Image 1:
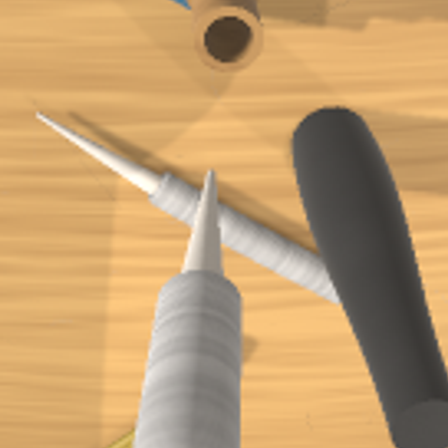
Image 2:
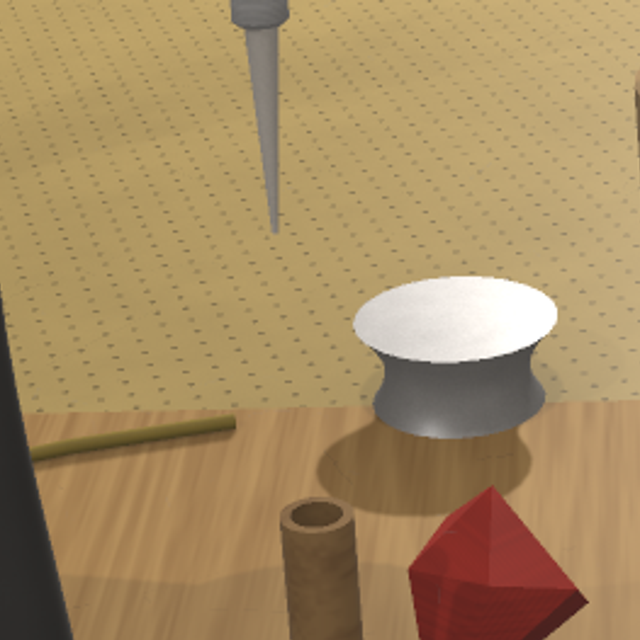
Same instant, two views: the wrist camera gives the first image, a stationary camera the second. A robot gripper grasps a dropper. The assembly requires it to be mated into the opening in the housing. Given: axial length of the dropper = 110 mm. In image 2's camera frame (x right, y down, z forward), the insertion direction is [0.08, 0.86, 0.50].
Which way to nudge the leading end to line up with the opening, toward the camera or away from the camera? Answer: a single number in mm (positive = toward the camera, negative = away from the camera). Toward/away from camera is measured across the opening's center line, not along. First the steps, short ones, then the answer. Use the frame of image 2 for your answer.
Image 2: leading end at (275, 233), opening at (316, 514)
Image 1: leading end at (211, 172), opening at (228, 39)
Let g be the gap along the axis, d the offset away from image 2's camera, and s the offset to the right in image 2
s ≈ -3.5 mm
In image 2 it looks 54.7 mm out along the axis: 0.88 g + 0.48 d = 54.7
In image 1 it looks -5.5 mm across the axis (right is positive): -1.0 d - 0.02 s = -5.5
Solving: g = 59.1 mm, d = 5.6 mm
Answer: 5.6

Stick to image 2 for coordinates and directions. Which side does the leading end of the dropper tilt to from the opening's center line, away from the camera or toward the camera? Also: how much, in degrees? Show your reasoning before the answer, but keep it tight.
If it were straight, the dropper would be seen about 68° from end-on
It's seen about 71° from end-on
Its rear end leans 71 - 68 = 3° away from the camera, so its leading end points toward the camera
Answer: Toward, 3 degrees

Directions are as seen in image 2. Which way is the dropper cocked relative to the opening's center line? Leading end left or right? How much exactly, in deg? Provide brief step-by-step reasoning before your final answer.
Leading end at (275, 233)
30 mm back along its center line: (264, 81)
If it were straight, that would be at (262, 84)
The difference has a component of 2.3 px right
At about 5.36 px/mm, that's 2.3 / 5.36 = 0.4 mm
Its rear end leans asin(0.4 / 30) = 1° that way, so its leading end points left
Answer: Left, 1 degree
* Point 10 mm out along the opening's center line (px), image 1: (230, 54)
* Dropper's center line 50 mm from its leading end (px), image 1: (196, 338)
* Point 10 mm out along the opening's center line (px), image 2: (313, 470)
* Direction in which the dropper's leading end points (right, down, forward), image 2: [0.07, 0.89, 0.45]
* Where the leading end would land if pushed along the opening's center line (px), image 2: (298, 502)
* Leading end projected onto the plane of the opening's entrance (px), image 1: (205, 58)

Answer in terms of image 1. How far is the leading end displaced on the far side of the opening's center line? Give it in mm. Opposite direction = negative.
3.9
